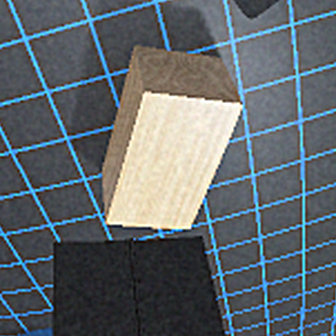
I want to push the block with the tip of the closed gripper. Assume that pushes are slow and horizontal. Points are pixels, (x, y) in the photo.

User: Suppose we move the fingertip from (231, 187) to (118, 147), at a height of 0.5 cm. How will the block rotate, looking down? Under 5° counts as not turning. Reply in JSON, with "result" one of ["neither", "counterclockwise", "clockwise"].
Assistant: {"result": "clockwise"}
